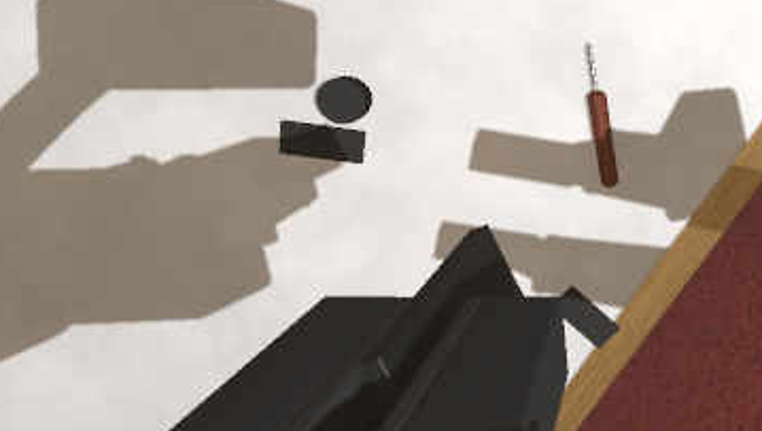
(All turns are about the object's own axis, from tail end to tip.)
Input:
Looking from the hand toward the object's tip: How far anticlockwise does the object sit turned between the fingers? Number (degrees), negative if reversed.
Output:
20

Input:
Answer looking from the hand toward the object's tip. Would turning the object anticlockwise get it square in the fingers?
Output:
No
